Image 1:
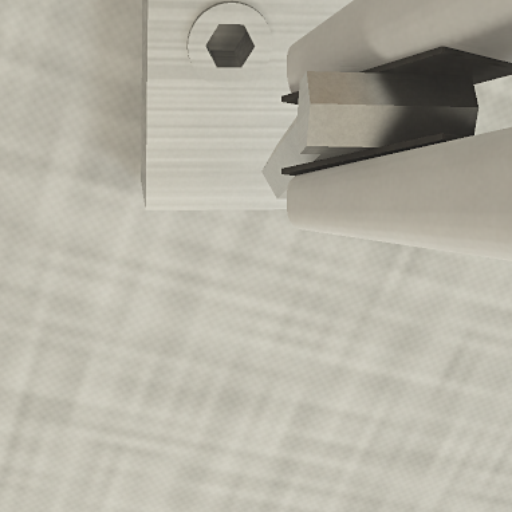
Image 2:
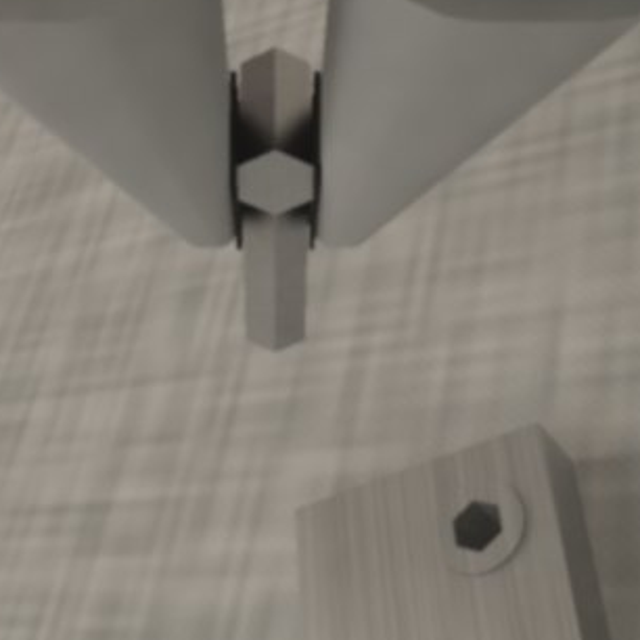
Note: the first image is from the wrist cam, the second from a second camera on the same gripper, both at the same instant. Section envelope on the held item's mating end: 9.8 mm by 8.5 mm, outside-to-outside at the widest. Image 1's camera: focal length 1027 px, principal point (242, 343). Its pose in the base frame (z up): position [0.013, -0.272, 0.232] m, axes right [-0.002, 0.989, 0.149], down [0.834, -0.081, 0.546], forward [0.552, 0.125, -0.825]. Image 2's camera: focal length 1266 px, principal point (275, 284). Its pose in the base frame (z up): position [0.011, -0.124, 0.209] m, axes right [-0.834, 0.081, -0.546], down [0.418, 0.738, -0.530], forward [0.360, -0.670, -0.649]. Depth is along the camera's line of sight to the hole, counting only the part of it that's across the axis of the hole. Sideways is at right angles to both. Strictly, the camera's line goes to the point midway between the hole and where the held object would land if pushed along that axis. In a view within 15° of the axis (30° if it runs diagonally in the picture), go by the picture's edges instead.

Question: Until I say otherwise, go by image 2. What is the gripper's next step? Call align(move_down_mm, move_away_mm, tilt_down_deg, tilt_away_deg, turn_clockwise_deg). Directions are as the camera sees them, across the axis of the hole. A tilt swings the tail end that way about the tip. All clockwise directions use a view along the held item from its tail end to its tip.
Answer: align(1.2, 0.8, 29, 17, -1)
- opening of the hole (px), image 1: (230, 46)
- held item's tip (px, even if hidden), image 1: (292, 172)
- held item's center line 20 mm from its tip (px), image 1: (313, 148)
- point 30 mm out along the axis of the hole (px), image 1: (252, 95)
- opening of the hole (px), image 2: (477, 525)
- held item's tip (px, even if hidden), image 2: (275, 329)
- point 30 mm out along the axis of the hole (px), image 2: (396, 452)
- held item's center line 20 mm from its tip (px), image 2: (275, 229)
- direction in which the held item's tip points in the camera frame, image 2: [0.00, 0.69, 0.72]
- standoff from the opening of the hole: 69 mm
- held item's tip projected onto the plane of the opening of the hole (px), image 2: (484, 523)
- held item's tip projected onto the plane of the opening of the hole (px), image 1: (230, 39)
